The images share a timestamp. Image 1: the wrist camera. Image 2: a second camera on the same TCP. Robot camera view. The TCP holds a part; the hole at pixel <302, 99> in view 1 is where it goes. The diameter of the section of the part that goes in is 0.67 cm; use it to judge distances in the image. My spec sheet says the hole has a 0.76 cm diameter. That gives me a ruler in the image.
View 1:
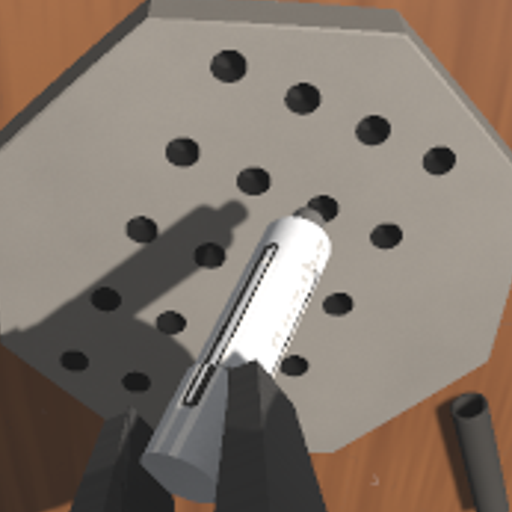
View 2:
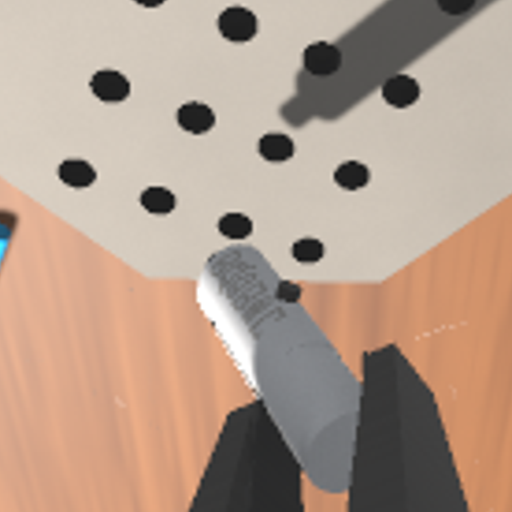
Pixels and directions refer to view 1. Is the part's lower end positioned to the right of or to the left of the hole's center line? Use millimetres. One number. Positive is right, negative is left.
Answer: -2
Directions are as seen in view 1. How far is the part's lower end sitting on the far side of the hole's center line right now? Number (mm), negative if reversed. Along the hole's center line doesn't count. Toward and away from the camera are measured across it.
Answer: 13
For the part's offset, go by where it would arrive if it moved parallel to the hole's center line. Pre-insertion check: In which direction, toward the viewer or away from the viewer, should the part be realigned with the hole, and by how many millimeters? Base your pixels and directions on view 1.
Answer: Toward the viewer, 13 mm
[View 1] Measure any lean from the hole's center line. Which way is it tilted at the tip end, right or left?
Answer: right
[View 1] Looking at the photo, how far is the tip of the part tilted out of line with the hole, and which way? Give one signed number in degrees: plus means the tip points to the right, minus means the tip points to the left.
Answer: 25°
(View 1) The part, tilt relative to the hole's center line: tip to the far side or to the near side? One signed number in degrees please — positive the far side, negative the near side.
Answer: -9
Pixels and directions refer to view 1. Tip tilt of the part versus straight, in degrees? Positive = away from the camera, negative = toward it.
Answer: -9°
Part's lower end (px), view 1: (309, 219)
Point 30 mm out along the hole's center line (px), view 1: (313, 173)
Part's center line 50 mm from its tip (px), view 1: (208, 421)
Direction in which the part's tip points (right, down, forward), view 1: [0.35, -0.70, 0.62]
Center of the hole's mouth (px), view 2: (235, 226)
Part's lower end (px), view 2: (221, 265)
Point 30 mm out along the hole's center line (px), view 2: (225, 322)
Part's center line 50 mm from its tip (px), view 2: (320, 407)
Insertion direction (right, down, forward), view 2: [-0.08, -0.64, 0.76]
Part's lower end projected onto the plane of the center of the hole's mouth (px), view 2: (230, 180)
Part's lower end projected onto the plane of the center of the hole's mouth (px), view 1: (300, 149)
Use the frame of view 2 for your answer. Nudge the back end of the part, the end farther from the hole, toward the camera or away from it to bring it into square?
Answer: Away from it
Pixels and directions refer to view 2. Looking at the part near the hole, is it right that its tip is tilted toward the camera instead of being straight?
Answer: No
